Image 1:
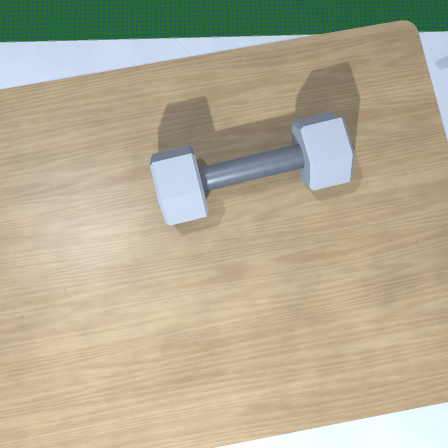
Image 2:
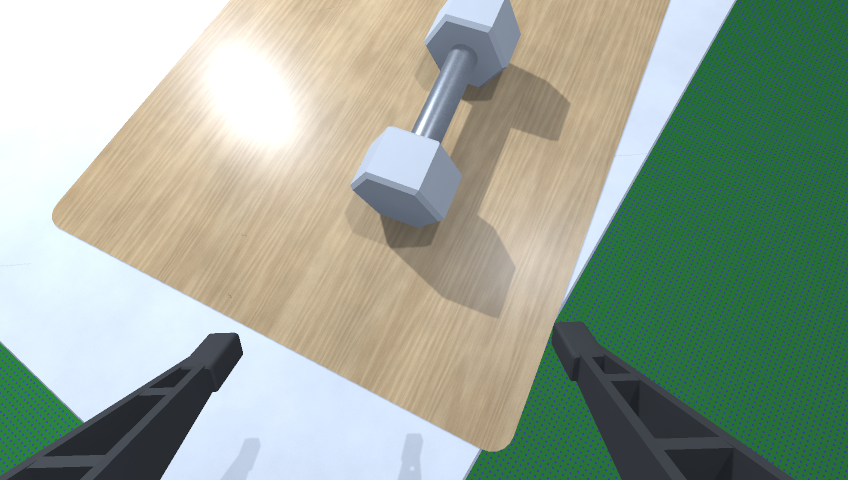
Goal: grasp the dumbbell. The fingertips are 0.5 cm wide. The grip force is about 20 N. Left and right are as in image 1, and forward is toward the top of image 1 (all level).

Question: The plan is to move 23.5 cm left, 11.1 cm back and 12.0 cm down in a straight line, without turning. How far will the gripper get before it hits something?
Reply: All the way
